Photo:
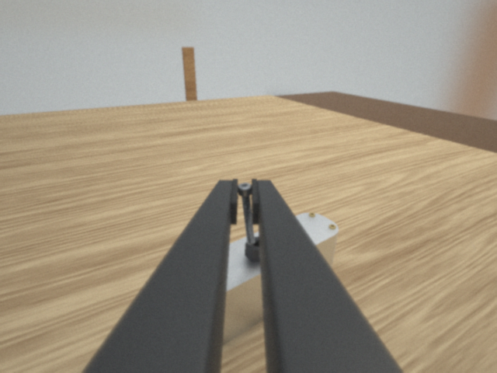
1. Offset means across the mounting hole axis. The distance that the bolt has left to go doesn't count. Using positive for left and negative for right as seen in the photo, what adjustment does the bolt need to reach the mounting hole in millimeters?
-3 mm
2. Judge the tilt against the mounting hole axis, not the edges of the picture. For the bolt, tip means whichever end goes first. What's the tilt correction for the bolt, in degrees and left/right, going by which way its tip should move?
6° left
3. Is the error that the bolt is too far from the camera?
No
